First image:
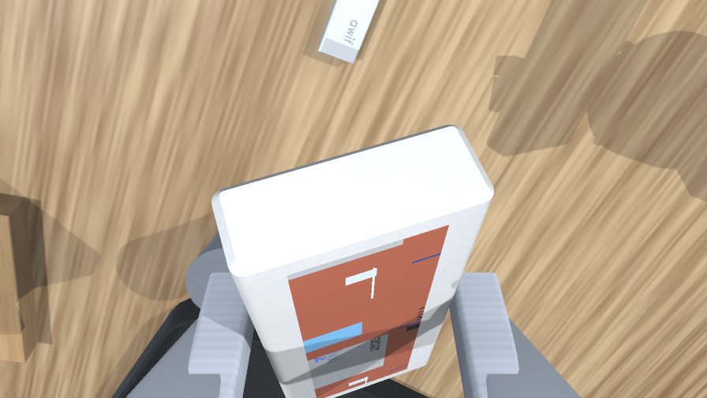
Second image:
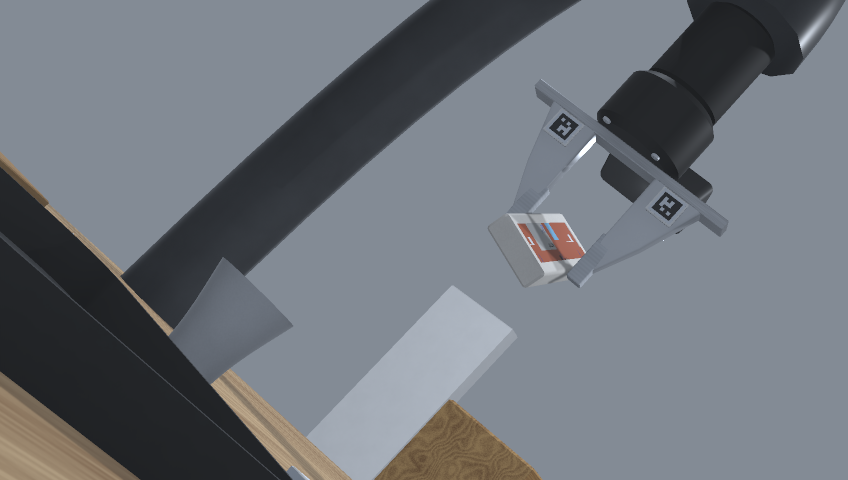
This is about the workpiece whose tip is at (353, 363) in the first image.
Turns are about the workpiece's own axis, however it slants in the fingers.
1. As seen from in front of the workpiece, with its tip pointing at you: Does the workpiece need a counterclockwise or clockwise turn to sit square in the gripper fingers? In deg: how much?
19° counterclockwise

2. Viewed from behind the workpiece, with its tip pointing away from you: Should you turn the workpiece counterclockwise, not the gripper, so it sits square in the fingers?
no

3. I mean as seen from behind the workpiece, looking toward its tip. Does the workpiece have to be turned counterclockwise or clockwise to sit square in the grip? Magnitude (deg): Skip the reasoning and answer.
19° clockwise

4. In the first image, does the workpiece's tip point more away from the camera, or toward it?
away
